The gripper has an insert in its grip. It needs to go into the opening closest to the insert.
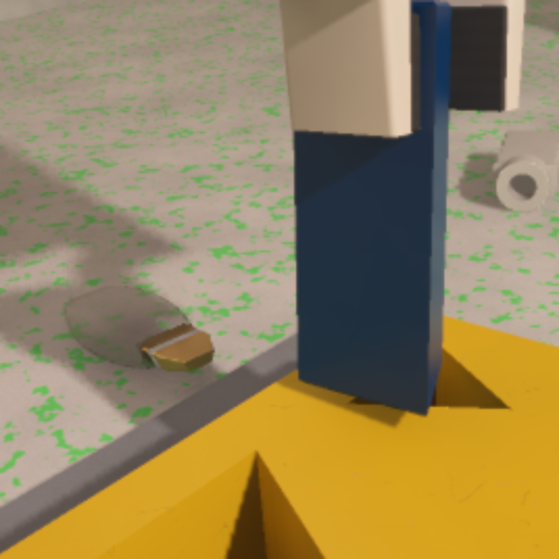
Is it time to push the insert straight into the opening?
Not yet. Swing the insert's top 9.9° toward the camera, pivoting on its tip. Turn it 32.0° counterclockwise, as seen from its top. Move the insert 8.6 mm right and 6.6 mm away from the camera. Then slide it straight in.
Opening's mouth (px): [431, 383]
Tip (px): [388, 388]
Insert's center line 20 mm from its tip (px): [389, 291]
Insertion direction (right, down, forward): [0.06, 0.88, 0.48]
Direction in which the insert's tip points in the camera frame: [0.01, 0.95, 0.32]
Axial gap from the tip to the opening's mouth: 2.7 mm
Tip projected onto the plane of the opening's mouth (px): [388, 399]
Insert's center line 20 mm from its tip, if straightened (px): [386, 297]
